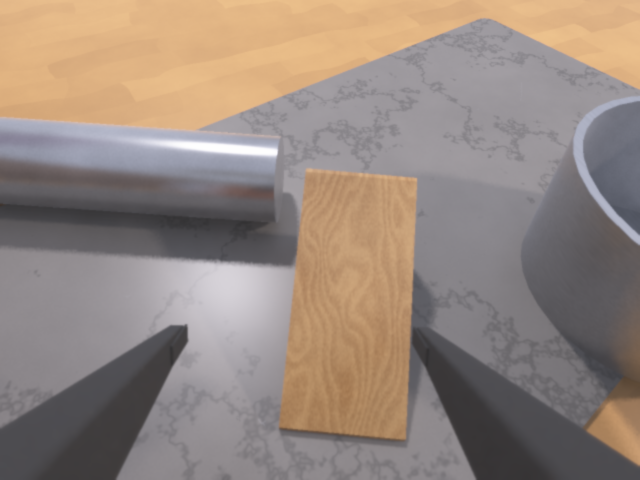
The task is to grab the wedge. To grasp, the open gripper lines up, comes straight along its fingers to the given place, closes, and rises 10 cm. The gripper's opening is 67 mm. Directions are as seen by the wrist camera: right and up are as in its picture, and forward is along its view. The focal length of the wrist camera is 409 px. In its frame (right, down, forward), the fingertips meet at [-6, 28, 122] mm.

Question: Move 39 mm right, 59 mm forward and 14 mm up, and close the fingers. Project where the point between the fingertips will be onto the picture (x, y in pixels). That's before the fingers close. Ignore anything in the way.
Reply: [395, 270]

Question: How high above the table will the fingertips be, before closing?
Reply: 10 mm

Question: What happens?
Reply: A finger hits the wedge on the way in.

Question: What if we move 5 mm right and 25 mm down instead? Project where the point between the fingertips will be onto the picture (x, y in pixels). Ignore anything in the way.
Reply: [319, 418]

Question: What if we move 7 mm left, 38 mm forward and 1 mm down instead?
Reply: [289, 313]
